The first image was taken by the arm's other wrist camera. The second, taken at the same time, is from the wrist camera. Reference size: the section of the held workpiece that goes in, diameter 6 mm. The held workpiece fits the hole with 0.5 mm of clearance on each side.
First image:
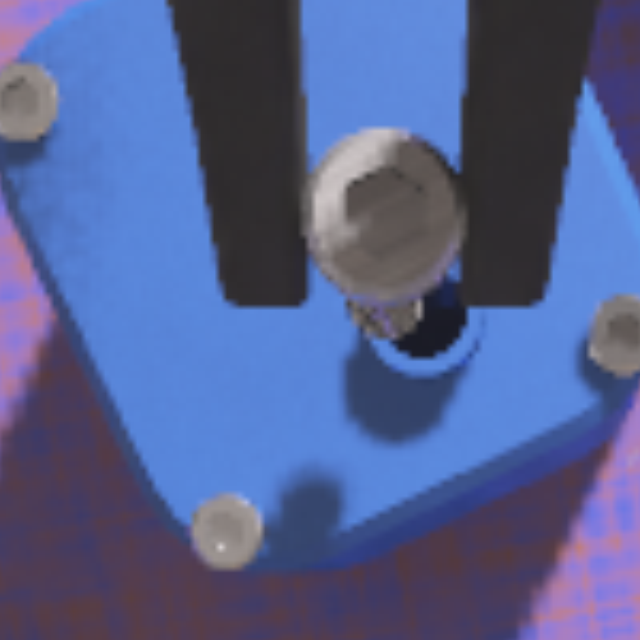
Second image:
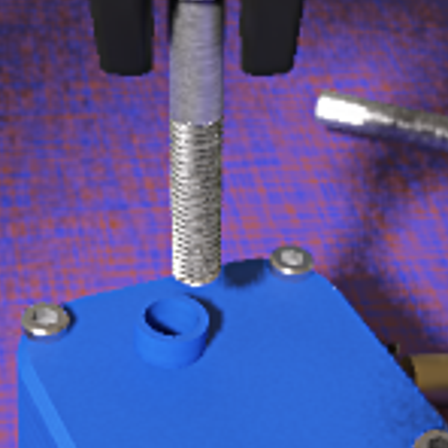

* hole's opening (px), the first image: [423, 313]
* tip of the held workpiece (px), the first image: [384, 300]
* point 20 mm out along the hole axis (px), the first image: [403, 280]
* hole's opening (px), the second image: [171, 317]
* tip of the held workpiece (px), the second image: [196, 271]
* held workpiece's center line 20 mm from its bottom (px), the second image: [196, 126]
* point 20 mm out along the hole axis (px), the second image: [184, 183]
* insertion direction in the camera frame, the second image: [-0.09, 0.67, 0.74]
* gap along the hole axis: 7.7 mm
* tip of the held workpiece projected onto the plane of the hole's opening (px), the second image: [191, 319]
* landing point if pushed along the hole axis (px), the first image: [392, 311]

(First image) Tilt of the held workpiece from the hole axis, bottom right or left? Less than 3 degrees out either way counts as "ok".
left

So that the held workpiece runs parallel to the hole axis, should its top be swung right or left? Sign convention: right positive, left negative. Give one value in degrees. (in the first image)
-5

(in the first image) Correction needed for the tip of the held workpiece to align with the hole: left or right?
right

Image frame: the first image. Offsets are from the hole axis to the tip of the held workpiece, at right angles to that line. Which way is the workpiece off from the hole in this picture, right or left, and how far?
Left, 2.5 mm

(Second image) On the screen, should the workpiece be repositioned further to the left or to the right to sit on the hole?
It should be repositioned further to the left.

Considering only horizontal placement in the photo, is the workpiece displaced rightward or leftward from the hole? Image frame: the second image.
It's displaced rightward.
